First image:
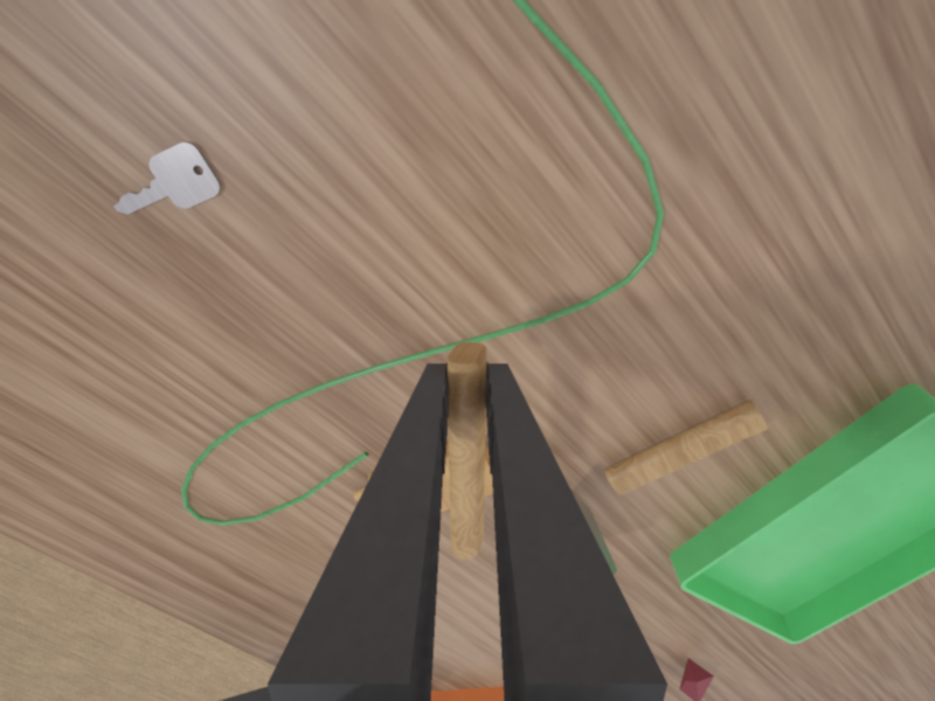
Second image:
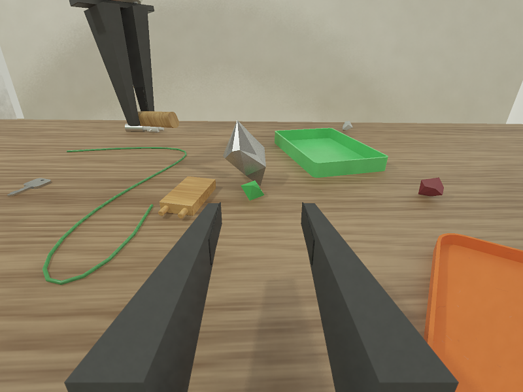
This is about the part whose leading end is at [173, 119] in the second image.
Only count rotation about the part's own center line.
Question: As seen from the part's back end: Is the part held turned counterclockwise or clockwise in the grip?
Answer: Clockwise
